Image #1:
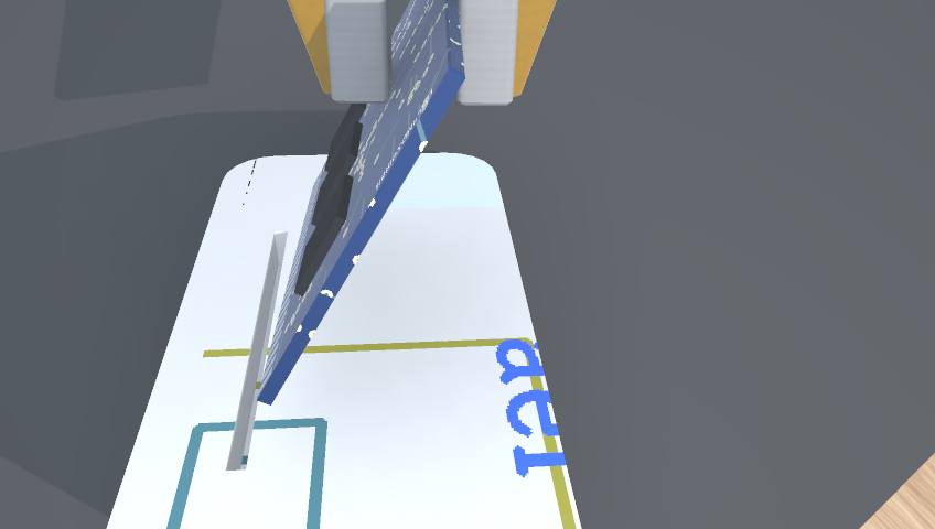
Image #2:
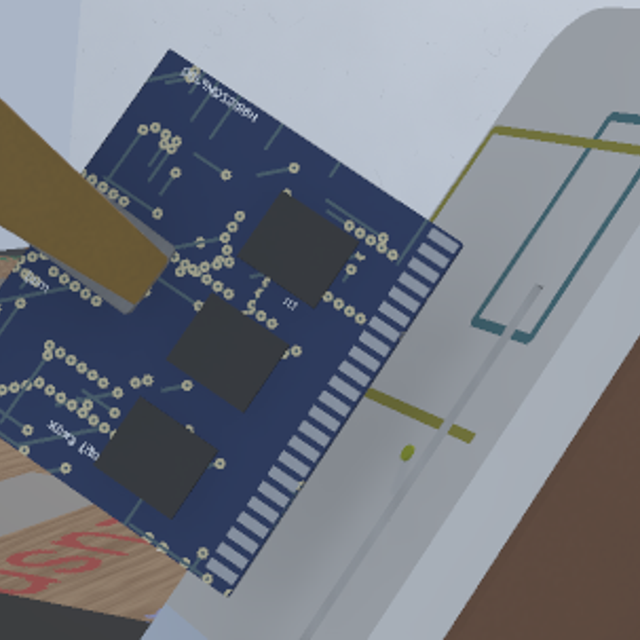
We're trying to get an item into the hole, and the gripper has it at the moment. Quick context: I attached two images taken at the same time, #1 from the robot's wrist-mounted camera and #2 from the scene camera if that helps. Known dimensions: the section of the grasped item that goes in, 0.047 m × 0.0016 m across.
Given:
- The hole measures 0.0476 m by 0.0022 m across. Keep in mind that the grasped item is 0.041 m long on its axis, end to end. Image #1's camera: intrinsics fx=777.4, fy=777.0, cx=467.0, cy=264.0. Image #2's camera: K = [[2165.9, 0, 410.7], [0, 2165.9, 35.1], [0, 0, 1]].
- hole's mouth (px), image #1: (262, 328)
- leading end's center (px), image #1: (295, 275)
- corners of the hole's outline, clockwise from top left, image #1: (274, 231), (288, 231), (245, 469), (225, 470)
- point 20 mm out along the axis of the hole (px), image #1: (241, 201)
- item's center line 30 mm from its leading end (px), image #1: (402, 81)
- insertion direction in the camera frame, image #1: [-0.03, 0.81, 0.58]
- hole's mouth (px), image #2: (423, 460)
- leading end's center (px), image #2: (348, 418)
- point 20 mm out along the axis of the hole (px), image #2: (290, 361)
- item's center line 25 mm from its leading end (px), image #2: (166, 294)
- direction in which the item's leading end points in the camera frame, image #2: [0.83, 0.54, -0.13]
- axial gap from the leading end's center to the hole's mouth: 8.1 mm
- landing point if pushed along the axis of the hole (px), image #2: (400, 457)
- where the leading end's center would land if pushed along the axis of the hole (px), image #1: (301, 323)
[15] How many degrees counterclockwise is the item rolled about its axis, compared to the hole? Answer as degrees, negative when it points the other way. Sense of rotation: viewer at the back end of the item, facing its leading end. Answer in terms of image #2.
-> -3.4
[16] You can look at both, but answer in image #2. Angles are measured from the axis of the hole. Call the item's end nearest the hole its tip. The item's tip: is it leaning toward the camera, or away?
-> toward
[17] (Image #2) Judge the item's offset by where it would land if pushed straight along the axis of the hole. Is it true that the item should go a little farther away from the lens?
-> No
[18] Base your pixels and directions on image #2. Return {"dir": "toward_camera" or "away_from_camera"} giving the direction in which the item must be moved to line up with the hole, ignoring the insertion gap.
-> {"dir": "toward_camera"}
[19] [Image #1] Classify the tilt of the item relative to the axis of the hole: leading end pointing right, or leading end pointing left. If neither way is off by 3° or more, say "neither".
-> left
